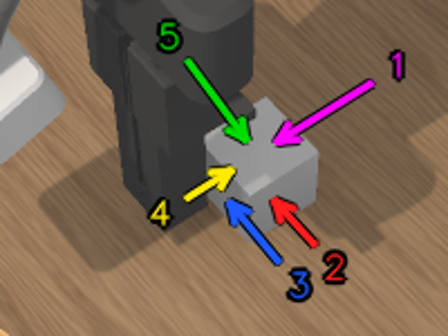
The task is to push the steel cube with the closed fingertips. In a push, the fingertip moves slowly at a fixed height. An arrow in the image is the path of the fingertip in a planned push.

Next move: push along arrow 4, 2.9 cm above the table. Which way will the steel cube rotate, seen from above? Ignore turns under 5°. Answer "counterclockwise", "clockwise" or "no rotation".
no rotation
